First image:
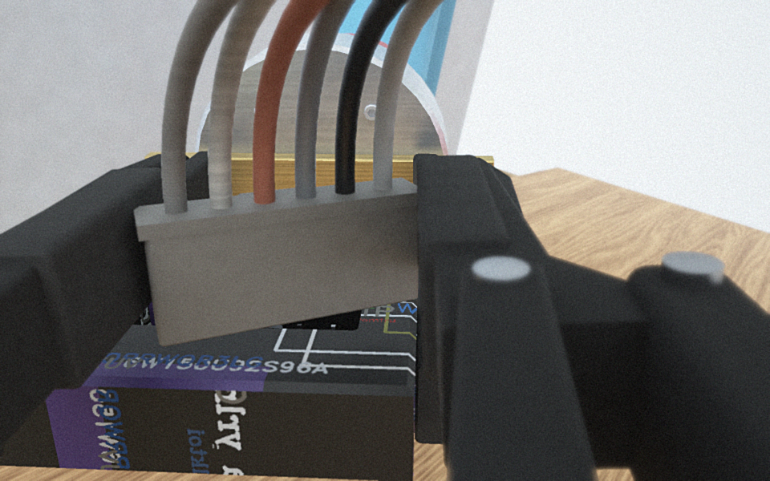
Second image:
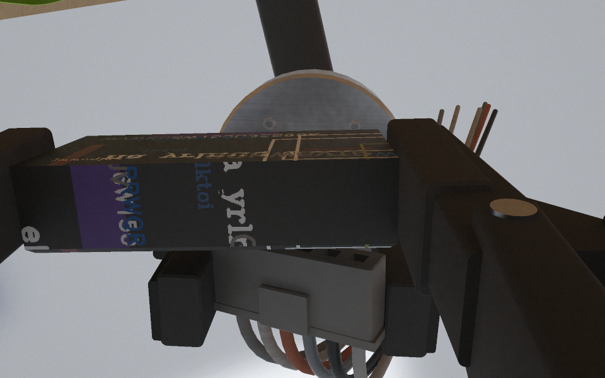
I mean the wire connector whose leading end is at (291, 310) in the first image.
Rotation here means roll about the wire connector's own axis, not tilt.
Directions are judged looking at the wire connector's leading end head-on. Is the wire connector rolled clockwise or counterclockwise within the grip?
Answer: Clockwise
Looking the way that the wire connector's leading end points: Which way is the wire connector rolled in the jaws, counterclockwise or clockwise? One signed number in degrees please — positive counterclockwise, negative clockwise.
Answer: 25.3
